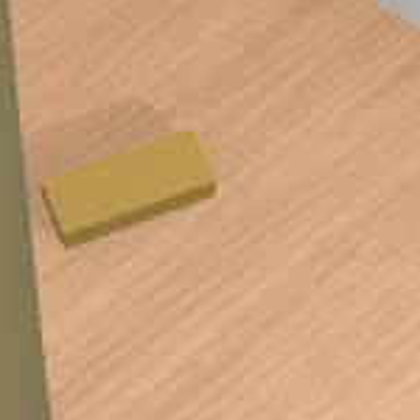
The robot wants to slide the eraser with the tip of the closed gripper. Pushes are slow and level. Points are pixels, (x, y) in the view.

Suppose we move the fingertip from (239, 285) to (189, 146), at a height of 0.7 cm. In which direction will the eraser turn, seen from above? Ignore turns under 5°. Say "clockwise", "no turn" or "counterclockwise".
counterclockwise
